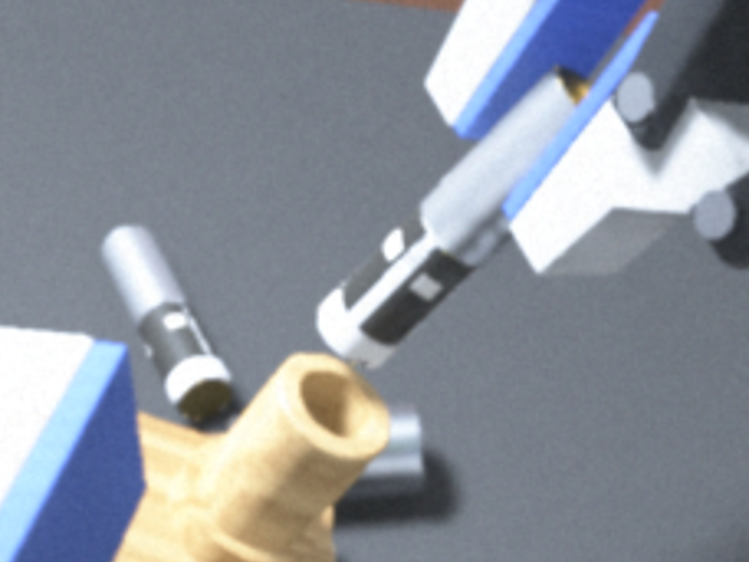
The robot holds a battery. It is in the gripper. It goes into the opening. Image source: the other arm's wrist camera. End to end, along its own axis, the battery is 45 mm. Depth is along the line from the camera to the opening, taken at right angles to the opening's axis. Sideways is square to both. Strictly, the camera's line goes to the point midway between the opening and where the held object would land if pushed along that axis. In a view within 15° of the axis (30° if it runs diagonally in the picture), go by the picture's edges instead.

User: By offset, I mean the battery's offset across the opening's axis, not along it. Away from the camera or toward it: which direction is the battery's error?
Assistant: Away from the camera.
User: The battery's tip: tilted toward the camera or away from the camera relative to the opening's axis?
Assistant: toward
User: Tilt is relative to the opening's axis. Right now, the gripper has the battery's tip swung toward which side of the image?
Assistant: Left
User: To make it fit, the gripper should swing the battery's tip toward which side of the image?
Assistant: Right
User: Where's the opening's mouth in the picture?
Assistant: (337, 403)
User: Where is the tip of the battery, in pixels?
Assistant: (349, 336)
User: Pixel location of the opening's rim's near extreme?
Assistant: (319, 426)
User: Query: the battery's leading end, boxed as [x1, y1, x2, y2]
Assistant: [317, 305, 380, 368]
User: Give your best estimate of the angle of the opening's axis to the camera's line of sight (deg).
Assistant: 51°
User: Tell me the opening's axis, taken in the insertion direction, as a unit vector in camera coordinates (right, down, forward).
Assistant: [-0.56, 0.60, 0.58]
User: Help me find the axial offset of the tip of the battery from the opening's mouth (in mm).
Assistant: 3 mm
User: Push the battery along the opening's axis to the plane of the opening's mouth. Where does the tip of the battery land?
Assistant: (336, 352)
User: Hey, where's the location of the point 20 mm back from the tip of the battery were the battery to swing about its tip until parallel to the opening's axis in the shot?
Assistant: (436, 233)
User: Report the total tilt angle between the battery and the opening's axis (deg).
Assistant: 7°
